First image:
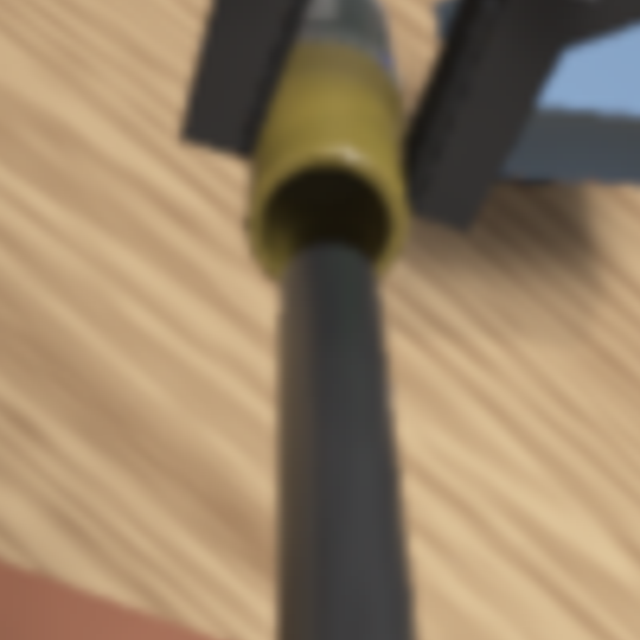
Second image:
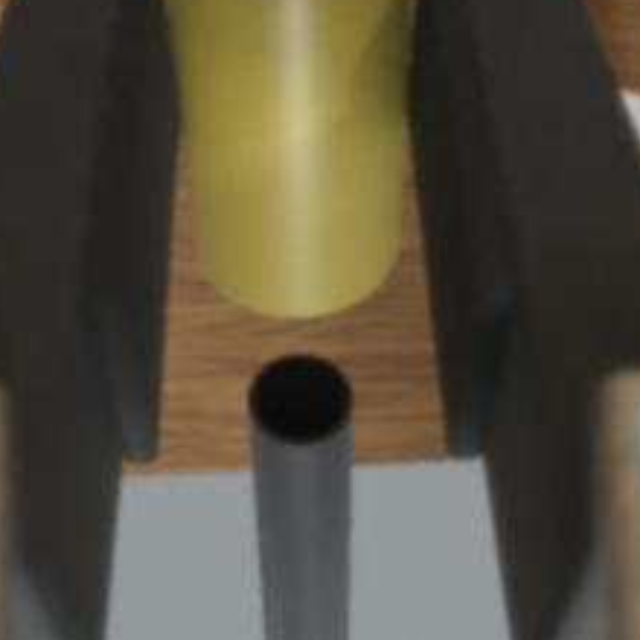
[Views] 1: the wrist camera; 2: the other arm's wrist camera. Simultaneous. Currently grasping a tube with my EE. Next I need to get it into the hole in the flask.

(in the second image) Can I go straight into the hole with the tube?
Yes. It's lined up and straight, so push it straight in.
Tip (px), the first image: x=329, y=294
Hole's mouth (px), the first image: x=325, y=226
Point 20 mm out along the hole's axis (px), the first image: x=329, y=288
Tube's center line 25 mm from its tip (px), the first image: x=334, y=388
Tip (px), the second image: x=300, y=398
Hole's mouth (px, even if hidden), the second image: x=296, y=237
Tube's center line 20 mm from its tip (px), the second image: x=303, y=513
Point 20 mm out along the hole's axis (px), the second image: x=300, y=385
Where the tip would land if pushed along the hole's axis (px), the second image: x=296, y=237
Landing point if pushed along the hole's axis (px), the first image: x=325, y=226
